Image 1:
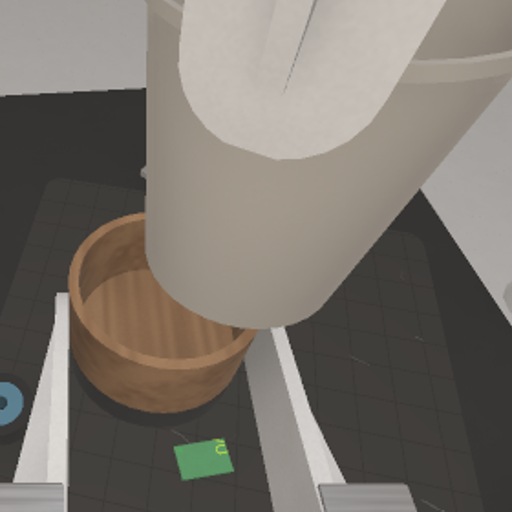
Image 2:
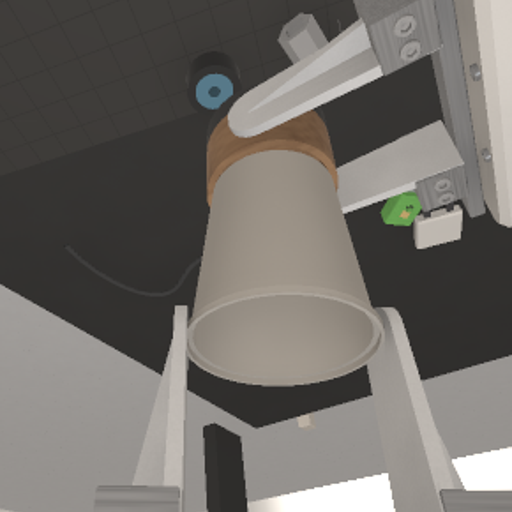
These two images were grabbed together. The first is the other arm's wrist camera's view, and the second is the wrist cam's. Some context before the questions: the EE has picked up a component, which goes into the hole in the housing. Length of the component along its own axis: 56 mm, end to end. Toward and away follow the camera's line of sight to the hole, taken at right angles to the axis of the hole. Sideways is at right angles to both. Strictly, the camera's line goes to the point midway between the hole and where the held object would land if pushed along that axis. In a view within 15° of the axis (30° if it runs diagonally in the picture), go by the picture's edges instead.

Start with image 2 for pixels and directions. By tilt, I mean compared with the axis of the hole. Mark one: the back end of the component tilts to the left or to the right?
left
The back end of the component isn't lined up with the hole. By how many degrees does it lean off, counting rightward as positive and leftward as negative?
-2°
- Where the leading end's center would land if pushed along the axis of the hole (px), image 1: (220, 296)
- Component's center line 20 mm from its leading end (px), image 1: (263, 180)
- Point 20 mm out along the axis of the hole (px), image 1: (179, 225)
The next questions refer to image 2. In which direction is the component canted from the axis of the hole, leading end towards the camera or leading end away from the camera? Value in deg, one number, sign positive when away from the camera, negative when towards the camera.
-1
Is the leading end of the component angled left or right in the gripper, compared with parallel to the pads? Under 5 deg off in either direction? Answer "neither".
neither
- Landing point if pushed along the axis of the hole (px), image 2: (269, 165)
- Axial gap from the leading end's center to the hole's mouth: 16 mm
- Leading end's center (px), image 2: (272, 197)
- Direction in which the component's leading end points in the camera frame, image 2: [0.05, -0.84, 0.54]
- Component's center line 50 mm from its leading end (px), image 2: (280, 327)
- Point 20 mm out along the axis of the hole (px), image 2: (276, 233)
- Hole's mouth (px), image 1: (166, 281)
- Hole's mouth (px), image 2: (271, 193)
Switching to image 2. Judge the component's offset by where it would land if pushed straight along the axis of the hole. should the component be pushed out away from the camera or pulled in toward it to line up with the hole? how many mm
pushed out away from the camera, 14 mm
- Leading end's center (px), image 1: (237, 252)
